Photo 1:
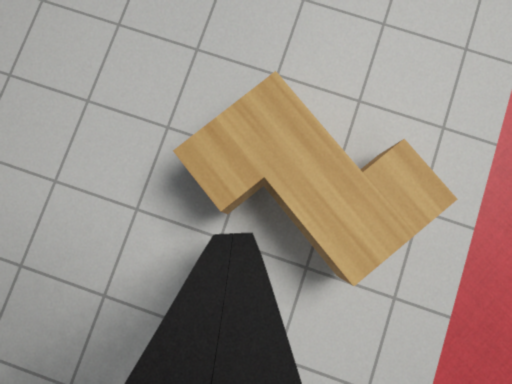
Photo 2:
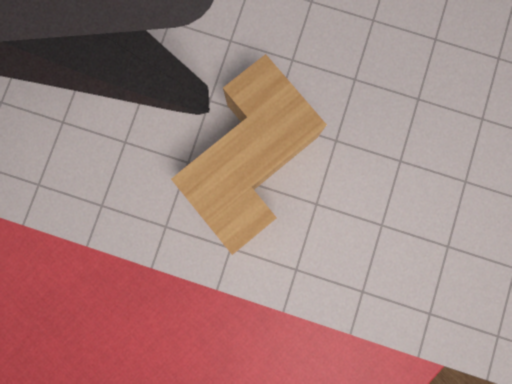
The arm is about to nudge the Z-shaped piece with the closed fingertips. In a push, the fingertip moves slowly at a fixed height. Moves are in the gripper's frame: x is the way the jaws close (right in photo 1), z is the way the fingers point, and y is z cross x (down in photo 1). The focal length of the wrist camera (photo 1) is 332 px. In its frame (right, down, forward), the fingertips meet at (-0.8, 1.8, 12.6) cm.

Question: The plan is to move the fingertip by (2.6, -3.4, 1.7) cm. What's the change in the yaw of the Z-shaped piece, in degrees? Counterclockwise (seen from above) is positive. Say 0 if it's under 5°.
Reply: -29

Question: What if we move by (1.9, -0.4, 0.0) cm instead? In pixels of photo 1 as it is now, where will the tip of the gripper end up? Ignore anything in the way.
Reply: (283, 228)
